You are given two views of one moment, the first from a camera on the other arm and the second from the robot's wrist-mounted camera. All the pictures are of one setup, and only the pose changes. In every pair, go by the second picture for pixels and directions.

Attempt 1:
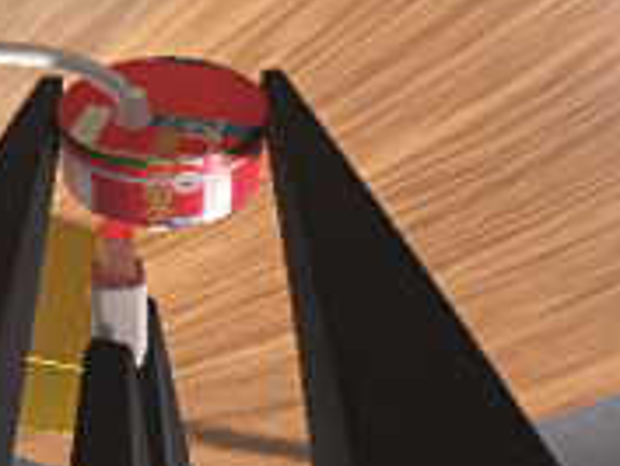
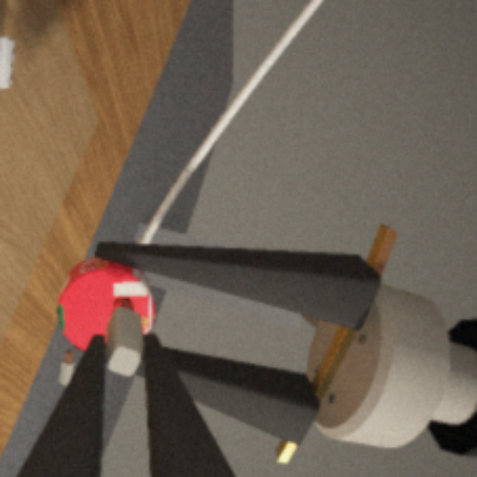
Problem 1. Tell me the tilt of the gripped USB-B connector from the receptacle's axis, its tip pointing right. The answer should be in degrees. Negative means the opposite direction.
0
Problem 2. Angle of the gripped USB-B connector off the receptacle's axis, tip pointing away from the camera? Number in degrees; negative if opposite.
0
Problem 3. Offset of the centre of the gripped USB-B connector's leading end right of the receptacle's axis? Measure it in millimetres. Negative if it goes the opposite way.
0.1

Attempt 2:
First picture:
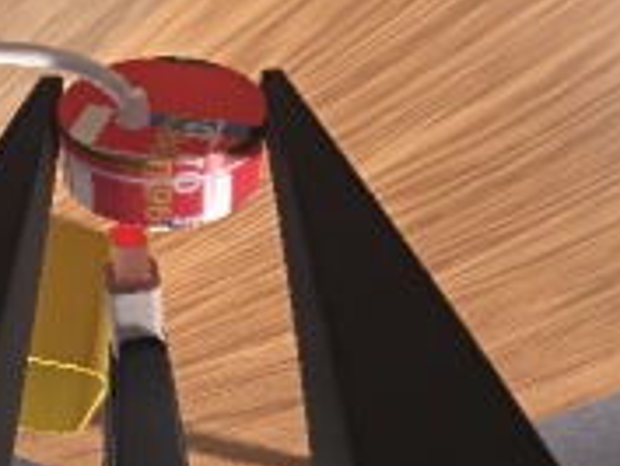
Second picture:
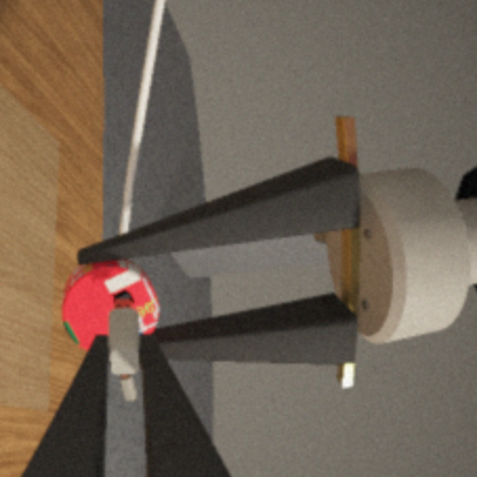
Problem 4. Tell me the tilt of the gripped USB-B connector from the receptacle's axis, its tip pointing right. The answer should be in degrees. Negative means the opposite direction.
4
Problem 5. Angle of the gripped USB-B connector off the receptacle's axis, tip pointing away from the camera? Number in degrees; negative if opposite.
-2
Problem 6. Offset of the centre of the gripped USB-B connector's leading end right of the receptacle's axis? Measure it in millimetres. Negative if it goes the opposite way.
-0.5

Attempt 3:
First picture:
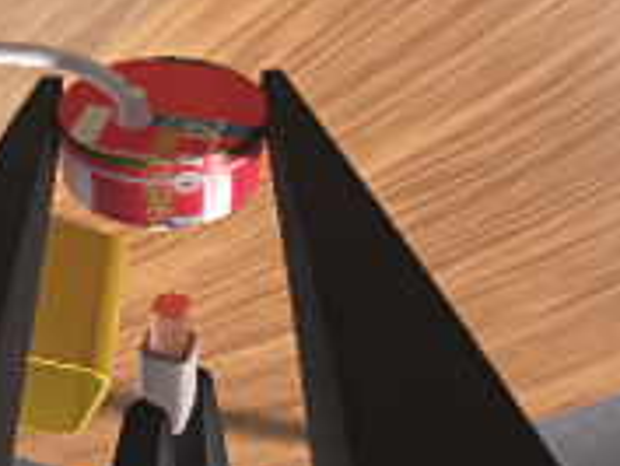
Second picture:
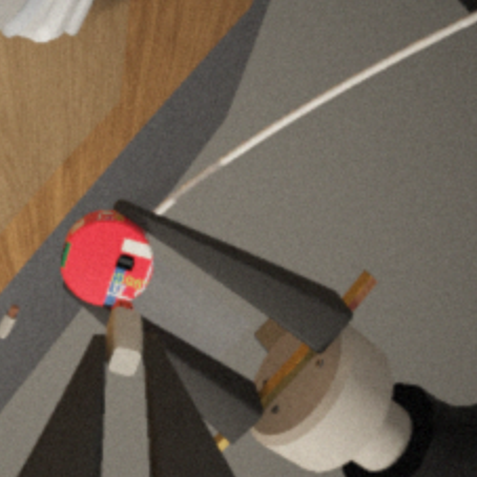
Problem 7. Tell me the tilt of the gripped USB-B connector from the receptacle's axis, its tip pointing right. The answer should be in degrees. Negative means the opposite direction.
0
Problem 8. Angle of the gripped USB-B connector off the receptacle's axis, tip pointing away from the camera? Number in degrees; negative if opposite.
0
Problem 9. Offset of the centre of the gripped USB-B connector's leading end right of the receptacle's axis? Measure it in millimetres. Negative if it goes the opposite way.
-1.8
